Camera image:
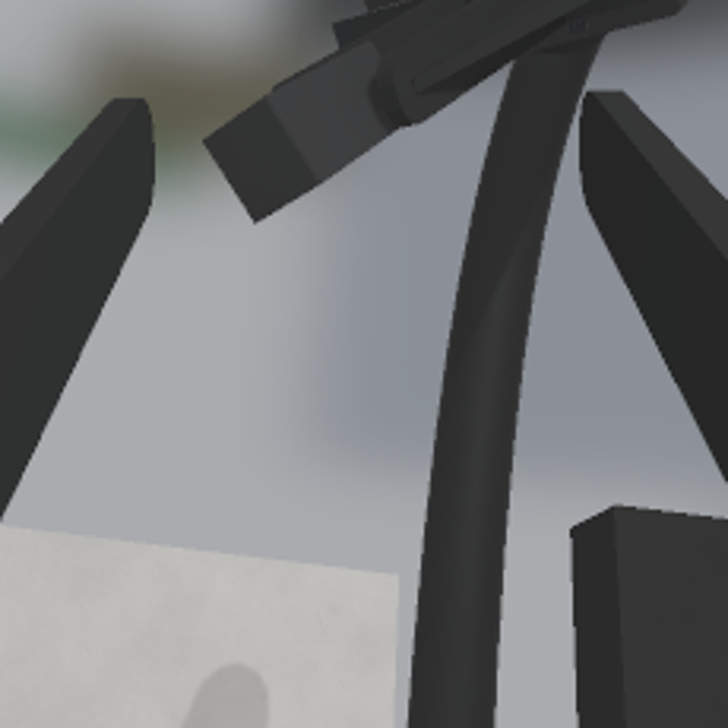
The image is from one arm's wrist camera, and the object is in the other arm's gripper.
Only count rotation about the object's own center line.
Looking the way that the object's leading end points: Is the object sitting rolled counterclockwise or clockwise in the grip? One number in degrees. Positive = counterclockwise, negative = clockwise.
-17
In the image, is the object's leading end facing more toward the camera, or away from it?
toward
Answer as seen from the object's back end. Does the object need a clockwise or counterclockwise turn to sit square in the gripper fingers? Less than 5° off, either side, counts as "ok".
counterclockwise
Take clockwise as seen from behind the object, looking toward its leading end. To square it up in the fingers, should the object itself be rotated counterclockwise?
yes
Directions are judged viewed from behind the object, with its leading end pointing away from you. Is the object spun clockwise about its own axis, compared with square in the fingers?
yes
